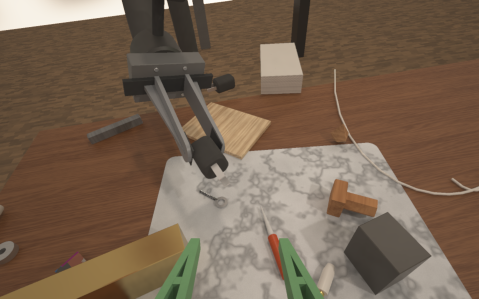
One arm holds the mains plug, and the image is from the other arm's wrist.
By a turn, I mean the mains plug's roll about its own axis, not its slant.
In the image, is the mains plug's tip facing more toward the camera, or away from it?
Toward
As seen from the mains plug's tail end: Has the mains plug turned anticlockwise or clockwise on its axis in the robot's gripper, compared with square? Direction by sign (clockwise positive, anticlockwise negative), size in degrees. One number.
29
